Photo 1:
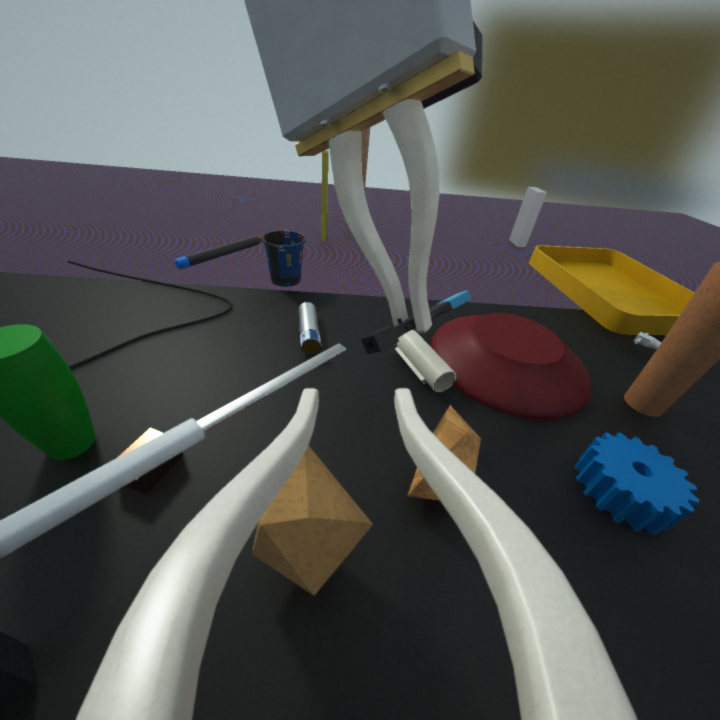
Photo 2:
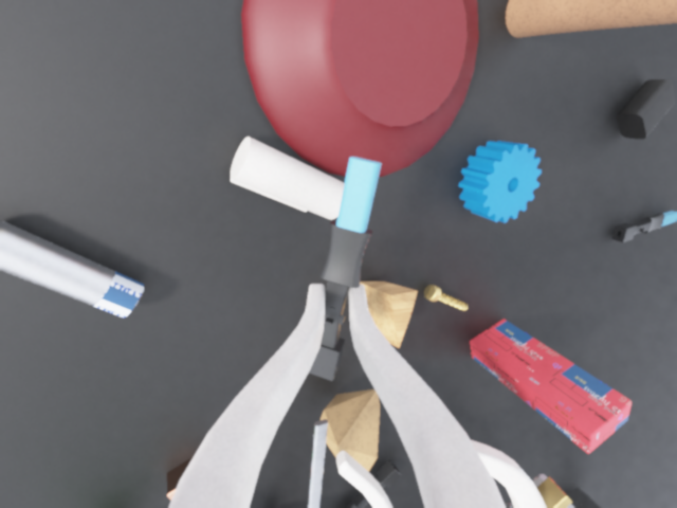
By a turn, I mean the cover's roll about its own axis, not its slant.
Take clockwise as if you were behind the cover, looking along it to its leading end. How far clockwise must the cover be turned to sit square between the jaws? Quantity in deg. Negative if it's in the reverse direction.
-15
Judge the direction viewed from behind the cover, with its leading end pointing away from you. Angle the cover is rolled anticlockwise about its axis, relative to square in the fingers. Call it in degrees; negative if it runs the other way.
-15
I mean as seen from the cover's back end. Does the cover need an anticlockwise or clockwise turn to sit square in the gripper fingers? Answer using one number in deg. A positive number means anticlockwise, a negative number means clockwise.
15
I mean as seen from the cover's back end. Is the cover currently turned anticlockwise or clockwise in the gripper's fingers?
clockwise
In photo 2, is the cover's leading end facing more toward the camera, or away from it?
away
